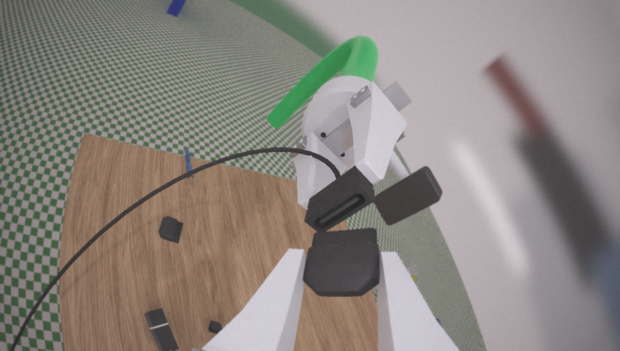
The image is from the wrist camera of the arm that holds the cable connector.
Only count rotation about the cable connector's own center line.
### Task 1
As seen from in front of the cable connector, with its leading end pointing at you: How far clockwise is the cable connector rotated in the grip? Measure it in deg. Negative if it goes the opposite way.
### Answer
+15
